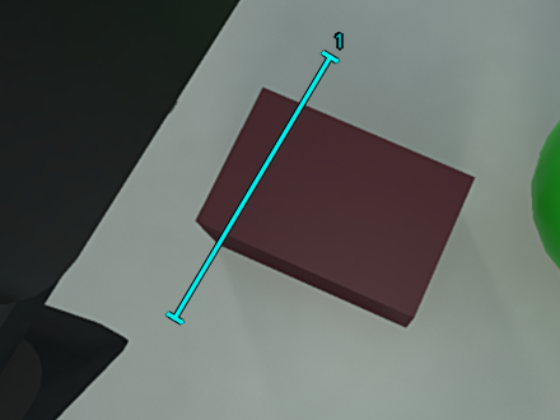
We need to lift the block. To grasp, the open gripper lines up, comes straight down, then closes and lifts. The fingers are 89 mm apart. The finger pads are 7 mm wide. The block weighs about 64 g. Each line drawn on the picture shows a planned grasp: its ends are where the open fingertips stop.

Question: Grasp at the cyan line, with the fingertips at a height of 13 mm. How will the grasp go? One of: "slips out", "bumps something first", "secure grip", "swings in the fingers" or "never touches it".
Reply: secure grip
